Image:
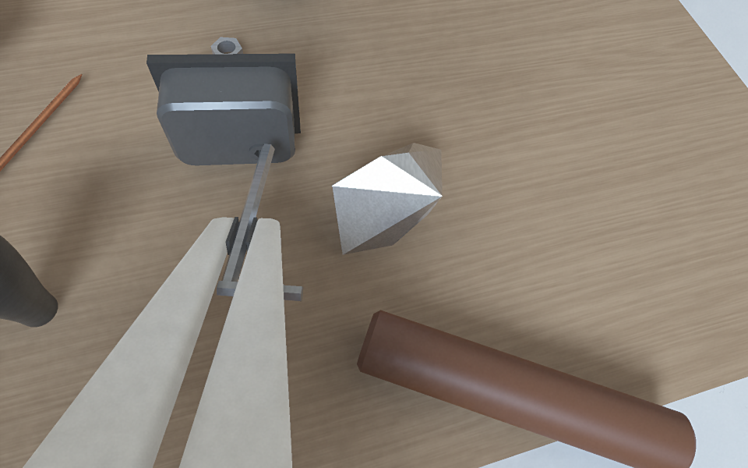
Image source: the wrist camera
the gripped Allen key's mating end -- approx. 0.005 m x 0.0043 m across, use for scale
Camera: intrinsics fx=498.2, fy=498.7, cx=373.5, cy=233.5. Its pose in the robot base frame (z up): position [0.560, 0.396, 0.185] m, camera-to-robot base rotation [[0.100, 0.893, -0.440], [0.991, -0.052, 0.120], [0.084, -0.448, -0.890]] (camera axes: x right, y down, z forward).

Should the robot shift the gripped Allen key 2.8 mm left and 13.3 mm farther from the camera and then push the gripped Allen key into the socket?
Not yet. Swing the gripped Allen key's back end 11° right and 12° farther from the camera, pivoting on its tip. Roll it 2° clockwise, as seen from its back end. Then make that move, and push it straight in.
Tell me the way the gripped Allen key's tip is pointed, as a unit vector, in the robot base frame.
[-0.96, 0.17, -0.22]
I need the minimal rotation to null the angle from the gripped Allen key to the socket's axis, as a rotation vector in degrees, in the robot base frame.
[0, 13, 10]
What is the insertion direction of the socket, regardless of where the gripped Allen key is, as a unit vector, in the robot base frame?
[-1.00, 0.00, 0.00]
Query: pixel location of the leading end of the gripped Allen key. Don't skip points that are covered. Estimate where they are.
(268,147)
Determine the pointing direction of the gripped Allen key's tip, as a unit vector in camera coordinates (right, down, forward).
[0.06, -0.77, 0.64]
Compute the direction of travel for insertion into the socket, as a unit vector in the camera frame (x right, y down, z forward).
[-0.10, -0.89, 0.44]
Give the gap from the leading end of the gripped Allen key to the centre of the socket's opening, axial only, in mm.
6.8 mm
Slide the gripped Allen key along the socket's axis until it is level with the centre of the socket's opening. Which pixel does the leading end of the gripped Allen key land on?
(268,133)
